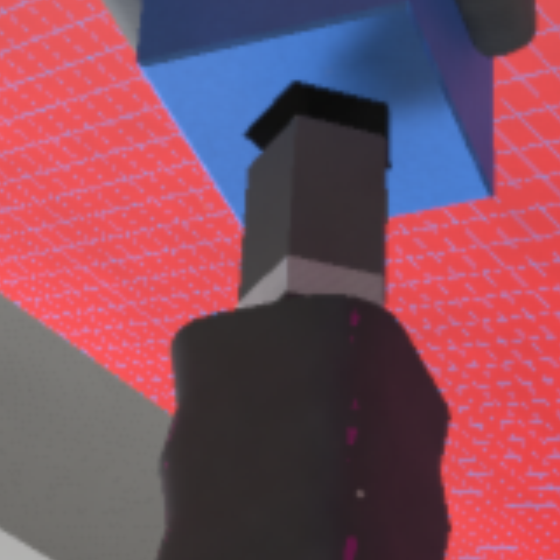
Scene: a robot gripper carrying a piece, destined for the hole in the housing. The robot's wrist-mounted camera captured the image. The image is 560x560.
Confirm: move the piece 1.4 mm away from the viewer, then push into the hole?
Yes. It's already straight, so go ahead.

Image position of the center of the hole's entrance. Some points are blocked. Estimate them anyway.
(324, 136)

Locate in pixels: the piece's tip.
(324, 164)

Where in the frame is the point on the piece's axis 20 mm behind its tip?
(315, 371)

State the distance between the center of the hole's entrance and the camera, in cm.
15.1 cm

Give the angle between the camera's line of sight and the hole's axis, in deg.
47

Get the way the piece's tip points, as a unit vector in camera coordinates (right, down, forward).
[-0.03, -0.87, 0.49]

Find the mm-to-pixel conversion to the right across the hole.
12.5

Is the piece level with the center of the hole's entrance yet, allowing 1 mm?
No

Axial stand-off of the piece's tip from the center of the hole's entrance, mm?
4.2 mm

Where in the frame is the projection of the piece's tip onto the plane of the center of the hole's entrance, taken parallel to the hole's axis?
(326, 124)

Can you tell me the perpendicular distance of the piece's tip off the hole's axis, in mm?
1.4
